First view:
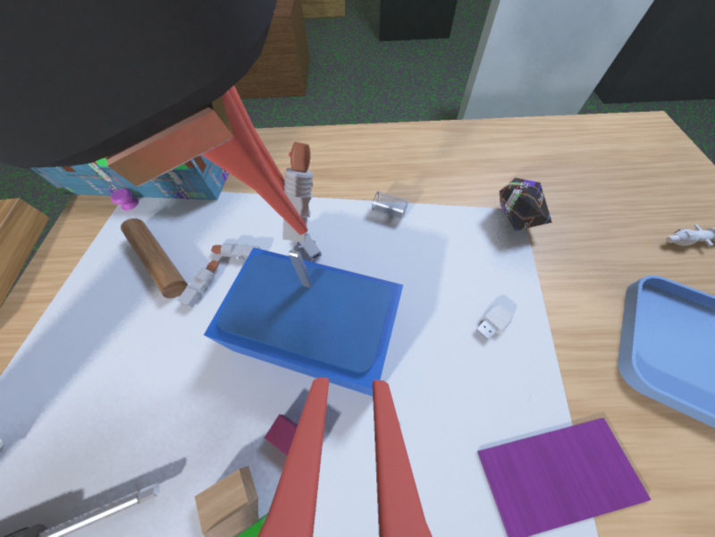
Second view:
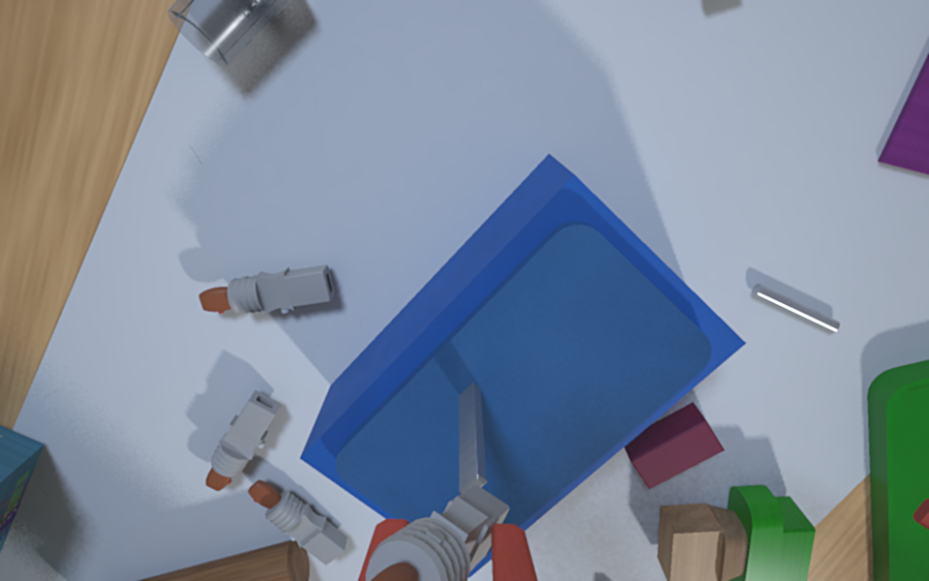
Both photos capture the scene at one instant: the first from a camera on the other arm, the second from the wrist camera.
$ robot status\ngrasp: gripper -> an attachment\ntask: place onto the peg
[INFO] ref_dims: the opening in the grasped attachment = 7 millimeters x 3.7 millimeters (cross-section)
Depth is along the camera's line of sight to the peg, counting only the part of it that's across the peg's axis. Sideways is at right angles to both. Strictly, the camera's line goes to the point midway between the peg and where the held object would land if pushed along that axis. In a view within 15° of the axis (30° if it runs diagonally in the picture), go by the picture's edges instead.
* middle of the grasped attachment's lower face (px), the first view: (294, 237)
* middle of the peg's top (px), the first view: (293, 252)
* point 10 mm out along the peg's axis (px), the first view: (289, 242)
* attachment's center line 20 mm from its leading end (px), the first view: (297, 201)
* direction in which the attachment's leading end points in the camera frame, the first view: [-0.18, 0.85, 0.50]
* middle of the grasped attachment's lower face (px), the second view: (480, 519)
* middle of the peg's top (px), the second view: (473, 488)
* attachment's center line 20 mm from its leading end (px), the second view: (442, 551)
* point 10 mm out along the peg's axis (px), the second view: (474, 519)
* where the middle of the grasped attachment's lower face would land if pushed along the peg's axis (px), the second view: (478, 475)
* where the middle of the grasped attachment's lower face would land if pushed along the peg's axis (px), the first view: (299, 251)
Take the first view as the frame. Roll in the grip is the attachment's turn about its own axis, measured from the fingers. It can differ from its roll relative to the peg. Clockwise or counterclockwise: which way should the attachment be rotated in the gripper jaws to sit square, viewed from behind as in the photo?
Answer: Counterclockwise
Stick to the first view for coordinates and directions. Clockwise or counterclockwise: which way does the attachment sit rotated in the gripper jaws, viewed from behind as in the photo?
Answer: Clockwise
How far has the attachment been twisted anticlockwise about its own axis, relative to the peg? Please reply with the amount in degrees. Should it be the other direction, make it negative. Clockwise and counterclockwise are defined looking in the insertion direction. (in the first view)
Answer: 19
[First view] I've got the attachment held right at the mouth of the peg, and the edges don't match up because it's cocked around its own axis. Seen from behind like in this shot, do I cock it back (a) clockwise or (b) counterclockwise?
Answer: a
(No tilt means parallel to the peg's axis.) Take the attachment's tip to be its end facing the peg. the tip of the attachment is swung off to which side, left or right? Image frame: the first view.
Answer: left
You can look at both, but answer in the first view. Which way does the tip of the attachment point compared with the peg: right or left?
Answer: Left
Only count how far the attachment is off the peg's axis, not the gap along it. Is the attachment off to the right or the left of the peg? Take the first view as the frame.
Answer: It's off to the right.
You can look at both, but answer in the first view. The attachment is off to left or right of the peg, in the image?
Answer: Right
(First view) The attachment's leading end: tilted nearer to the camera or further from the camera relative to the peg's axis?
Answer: nearer
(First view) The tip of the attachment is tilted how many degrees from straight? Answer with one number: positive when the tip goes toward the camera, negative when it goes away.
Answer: +24°
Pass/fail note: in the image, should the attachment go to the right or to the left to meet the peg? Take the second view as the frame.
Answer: To the left
